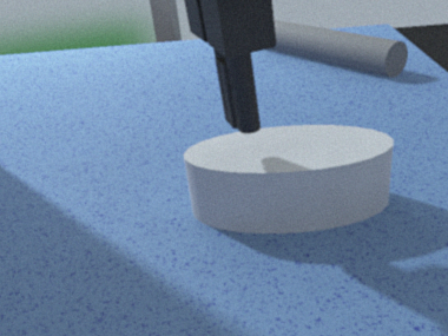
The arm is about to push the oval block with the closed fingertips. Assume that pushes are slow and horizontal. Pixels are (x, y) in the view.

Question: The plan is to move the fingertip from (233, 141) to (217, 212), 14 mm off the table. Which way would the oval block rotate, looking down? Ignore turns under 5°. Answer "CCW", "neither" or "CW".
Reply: CCW
